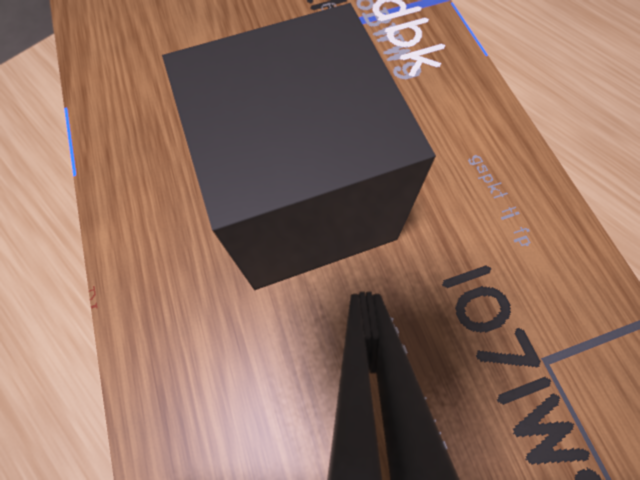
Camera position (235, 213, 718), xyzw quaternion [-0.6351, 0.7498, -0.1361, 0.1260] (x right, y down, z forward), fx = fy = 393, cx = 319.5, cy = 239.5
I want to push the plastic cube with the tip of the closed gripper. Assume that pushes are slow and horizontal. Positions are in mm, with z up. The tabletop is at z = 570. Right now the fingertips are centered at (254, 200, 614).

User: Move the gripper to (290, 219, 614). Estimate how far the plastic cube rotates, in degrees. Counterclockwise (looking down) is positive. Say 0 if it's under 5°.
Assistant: -13

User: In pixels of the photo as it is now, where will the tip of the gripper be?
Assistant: (274, 202)

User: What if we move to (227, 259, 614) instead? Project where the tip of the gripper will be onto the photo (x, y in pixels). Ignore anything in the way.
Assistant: (135, 464)

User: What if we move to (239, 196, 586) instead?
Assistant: (376, 372)

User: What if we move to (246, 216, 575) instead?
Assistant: (312, 362)

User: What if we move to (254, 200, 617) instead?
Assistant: (365, 306)

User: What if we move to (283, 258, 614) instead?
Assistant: (143, 242)

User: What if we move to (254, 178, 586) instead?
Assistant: (421, 315)

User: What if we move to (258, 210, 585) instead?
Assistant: (324, 320)
